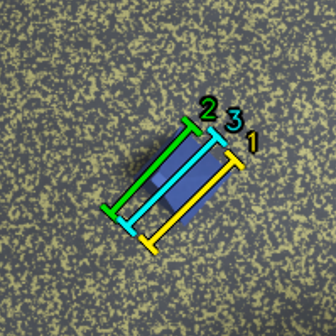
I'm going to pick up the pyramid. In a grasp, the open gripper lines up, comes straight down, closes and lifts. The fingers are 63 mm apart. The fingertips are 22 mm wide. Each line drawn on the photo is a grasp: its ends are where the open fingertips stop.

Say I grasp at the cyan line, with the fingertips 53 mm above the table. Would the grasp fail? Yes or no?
No
